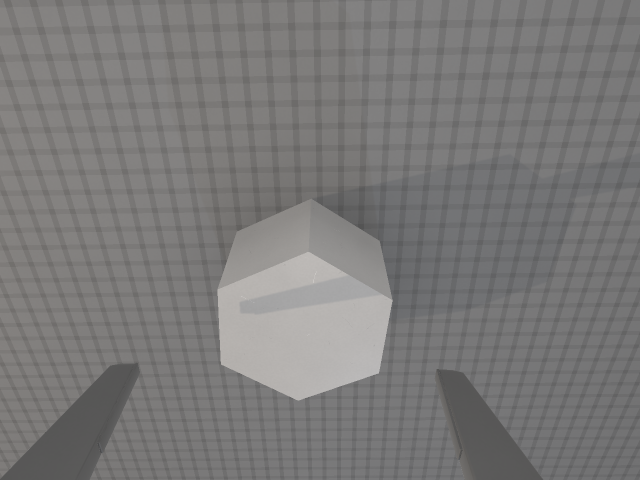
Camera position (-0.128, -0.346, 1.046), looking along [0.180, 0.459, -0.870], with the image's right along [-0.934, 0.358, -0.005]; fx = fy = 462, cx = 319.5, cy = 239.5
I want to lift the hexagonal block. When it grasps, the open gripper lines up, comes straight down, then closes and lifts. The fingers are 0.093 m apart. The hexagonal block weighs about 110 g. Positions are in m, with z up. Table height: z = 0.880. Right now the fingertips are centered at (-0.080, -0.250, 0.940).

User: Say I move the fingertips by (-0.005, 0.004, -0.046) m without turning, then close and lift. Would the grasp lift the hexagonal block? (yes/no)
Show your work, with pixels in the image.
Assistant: Open fingertips: (195, 287) and (426, 292)
Their height above the table: 0.014 m
Way in: clear.
The fingers overlap it by 0.027 m from their tips.
Width at the pads: 0.058 m
Once gripped, the pads press on it head-on.
Weight: about 110 g
Center of mass: (304, 299), 0.002 m horizontally from the middle of where it's gripped
The pads can hold that.
Answer: yes
